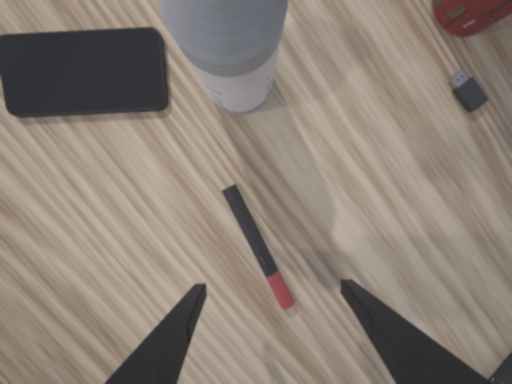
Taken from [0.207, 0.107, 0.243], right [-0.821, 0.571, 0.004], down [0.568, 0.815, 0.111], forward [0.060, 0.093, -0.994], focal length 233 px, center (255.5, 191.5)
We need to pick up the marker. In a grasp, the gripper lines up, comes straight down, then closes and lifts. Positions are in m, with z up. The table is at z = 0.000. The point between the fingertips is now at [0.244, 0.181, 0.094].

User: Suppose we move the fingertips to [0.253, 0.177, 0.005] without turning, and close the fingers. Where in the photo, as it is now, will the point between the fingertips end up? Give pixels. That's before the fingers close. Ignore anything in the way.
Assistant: [257, 246]

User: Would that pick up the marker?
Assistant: Yes

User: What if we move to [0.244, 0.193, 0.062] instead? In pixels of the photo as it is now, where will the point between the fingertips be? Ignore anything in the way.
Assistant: [278, 278]

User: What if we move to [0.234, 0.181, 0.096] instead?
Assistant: [285, 281]

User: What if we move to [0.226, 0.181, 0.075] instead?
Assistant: [290, 261]

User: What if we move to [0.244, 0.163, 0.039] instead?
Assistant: [257, 240]

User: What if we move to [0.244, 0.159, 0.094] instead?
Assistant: [255, 262]

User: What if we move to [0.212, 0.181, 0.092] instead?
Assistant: [311, 261]

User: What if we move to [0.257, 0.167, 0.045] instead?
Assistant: [247, 255]
